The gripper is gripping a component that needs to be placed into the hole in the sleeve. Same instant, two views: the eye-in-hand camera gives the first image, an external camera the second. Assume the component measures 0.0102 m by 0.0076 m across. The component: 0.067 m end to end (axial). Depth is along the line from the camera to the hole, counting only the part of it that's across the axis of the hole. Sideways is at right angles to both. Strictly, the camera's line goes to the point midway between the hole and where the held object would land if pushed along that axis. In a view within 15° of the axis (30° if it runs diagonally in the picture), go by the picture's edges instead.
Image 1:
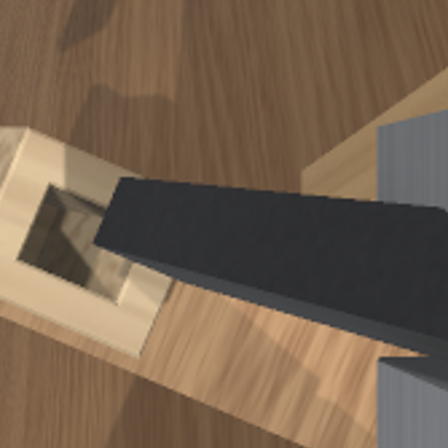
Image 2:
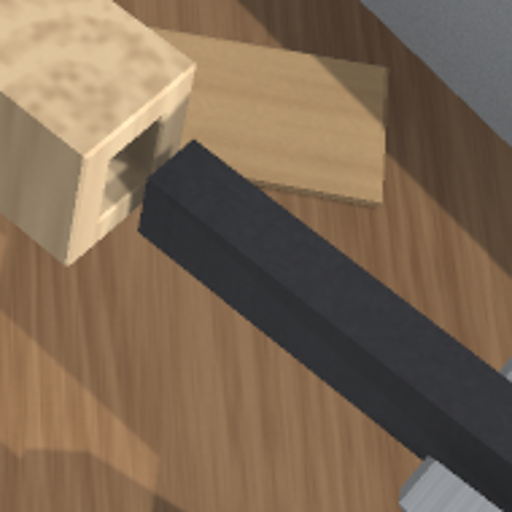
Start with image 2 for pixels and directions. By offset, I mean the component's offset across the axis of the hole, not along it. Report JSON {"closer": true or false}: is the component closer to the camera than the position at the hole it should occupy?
{"closer": false}
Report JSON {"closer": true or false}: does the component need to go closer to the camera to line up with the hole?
{"closer": true}
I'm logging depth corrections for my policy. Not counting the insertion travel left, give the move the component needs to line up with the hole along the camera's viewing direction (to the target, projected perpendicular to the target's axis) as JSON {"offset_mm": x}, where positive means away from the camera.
{"offset_mm": -6}
